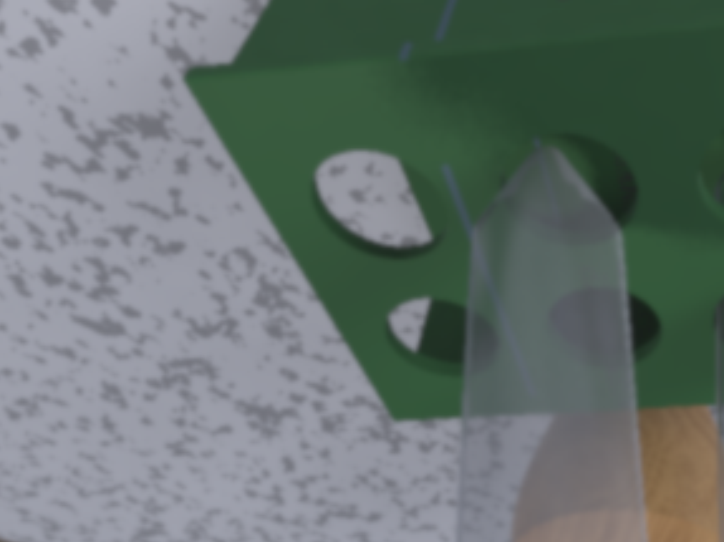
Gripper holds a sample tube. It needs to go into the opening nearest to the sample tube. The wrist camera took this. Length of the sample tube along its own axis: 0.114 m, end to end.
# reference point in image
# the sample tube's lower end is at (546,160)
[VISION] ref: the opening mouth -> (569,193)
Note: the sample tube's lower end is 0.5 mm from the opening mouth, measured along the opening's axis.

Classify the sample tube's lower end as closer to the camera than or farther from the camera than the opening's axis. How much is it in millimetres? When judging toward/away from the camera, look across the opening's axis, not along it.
5 mm closer
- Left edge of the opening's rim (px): (500,178)
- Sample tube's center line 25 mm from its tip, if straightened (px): (524,282)
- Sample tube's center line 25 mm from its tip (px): (548,289)
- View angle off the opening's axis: 38.4 deg
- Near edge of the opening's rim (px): (580,134)

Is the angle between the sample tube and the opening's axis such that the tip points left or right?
Left
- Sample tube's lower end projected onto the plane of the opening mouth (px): (546,158)

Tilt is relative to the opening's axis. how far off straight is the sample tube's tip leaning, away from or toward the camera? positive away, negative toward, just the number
-1.6°

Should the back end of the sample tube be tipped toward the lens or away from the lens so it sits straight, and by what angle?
Toward the lens, 1.6°
